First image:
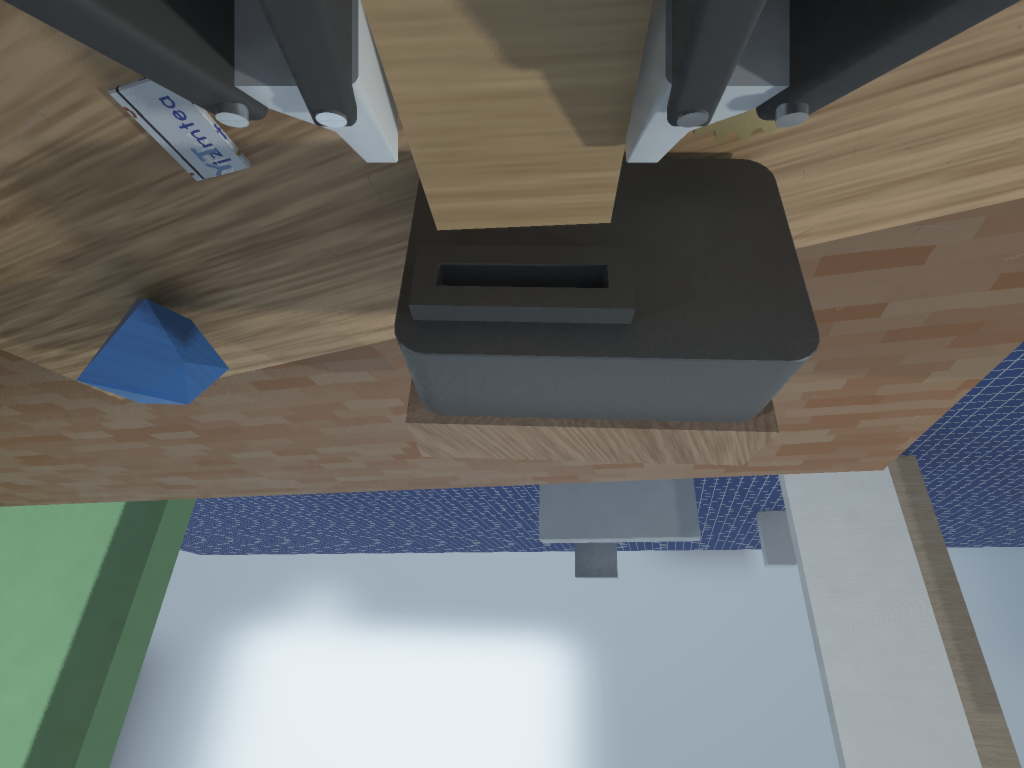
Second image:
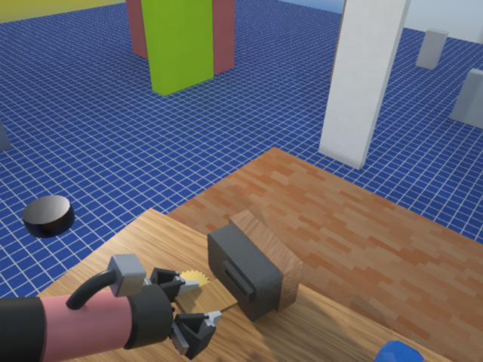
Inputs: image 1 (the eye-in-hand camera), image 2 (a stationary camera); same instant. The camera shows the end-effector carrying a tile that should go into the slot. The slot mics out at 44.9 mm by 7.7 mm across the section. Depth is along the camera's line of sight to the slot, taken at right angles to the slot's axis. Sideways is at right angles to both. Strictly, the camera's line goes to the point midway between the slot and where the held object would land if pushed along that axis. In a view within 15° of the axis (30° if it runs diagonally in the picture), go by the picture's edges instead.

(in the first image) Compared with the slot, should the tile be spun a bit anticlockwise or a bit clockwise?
clockwise
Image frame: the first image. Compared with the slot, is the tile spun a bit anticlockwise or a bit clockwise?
anticlockwise
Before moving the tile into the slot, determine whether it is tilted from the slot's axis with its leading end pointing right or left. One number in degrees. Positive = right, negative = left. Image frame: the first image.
2
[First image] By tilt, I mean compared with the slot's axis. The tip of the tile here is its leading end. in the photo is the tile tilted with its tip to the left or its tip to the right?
right
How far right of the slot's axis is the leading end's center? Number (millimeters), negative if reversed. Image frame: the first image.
0.3
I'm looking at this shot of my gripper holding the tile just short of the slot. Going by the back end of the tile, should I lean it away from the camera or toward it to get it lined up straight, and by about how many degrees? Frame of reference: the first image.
Away from the camera, 10°
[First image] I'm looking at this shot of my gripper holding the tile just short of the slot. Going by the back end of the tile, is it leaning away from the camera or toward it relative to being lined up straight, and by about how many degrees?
Toward the camera, 10°
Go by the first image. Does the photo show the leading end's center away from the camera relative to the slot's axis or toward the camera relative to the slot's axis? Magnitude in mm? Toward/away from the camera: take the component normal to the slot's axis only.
Away, 8.6 mm
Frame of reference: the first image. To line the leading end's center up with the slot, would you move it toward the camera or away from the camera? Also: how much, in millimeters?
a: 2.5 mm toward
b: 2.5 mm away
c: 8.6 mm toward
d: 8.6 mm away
c
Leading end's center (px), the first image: (522, 217)
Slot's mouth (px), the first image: (522, 275)
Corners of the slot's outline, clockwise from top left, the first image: (438, 262), (607, 265), (608, 288), (435, 285)
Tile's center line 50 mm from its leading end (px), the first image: (509, 25)
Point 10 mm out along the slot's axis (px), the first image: (522, 248)
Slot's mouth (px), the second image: (235, 282)
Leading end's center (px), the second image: (226, 291)
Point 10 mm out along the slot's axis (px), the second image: (228, 286)
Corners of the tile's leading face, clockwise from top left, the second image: (217, 278), (237, 301), (237, 305), (216, 281)
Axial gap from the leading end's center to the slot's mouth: 11.9 mm
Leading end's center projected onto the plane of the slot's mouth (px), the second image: (235, 286)
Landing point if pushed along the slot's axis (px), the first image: (523, 250)
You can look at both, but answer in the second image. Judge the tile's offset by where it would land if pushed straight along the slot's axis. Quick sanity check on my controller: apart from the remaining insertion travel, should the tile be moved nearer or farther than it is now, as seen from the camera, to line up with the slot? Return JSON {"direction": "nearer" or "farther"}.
{"direction": "nearer"}
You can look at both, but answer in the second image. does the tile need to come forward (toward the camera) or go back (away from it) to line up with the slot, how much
forward, 7.4 mm
